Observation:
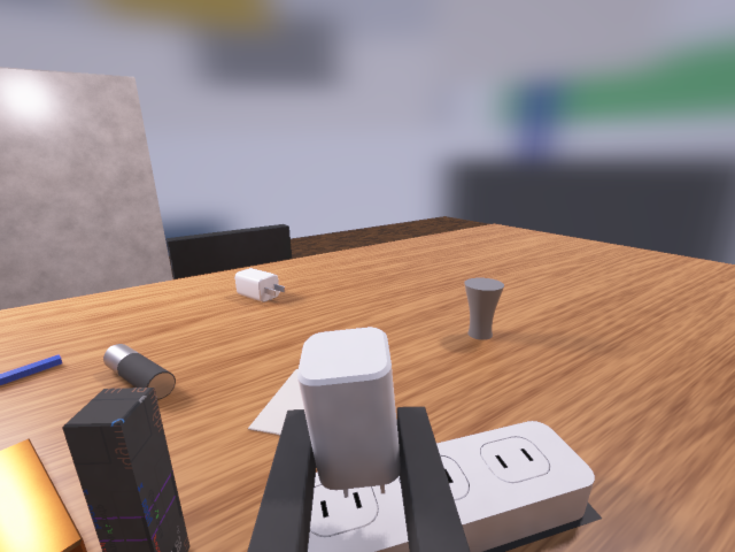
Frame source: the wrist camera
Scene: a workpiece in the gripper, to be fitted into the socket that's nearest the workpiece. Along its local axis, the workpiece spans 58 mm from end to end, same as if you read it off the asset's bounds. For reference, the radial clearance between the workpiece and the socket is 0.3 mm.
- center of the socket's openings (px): [341, 504]
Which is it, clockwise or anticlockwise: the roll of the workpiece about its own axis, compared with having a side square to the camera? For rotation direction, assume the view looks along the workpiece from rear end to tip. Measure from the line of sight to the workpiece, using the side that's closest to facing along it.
clockwise
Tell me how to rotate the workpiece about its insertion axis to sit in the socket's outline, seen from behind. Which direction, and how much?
Counterclockwise, 14.2 degrees
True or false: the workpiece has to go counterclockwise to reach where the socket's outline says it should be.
True.
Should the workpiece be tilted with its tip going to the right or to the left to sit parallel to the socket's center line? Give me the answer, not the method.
left
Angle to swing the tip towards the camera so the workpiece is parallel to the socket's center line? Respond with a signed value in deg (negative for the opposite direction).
+0.9
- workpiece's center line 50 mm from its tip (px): [347, 372]
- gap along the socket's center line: 14.0 mm
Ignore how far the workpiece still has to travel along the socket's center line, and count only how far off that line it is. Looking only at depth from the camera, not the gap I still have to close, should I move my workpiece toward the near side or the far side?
Toward the far side.
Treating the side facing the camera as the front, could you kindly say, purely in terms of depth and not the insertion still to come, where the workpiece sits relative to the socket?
In front of it
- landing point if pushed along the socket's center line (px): [364, 515]
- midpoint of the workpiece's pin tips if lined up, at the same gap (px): [340, 477]
